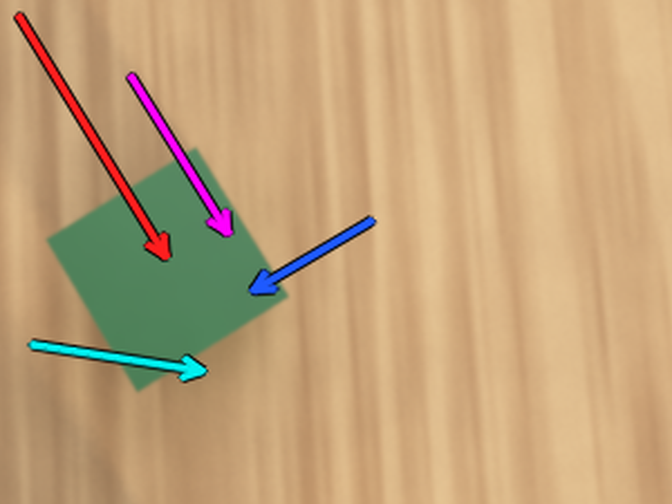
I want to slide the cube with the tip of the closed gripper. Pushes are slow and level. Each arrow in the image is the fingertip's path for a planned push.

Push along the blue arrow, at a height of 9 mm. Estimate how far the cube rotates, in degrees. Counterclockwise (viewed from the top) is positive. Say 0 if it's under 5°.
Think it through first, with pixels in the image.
The push goes from (371, 221) to (254, 290).
In the image, it goes mostly left.
The center of mass is at (172, 267).
The push's line passes below the center of mass.
Pushing left, below the center of mass, turns it clockwise.
Answer: -29
